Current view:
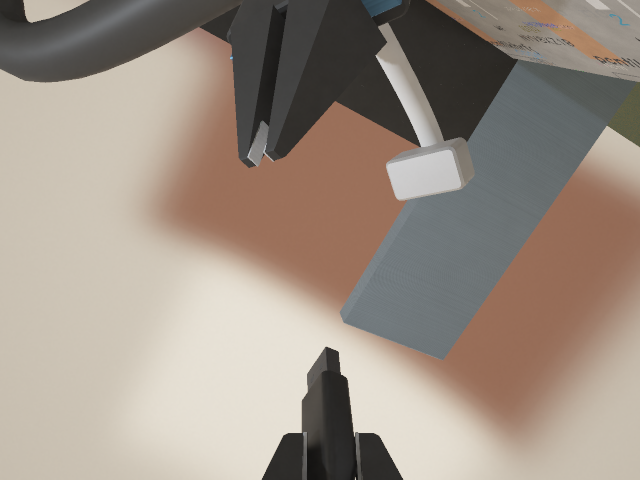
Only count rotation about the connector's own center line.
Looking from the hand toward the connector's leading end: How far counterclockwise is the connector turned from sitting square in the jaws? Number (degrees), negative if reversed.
-29
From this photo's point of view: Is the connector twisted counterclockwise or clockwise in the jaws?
clockwise
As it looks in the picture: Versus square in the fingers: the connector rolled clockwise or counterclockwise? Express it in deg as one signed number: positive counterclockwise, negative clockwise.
-29
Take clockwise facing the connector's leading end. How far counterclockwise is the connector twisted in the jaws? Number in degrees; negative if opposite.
+29
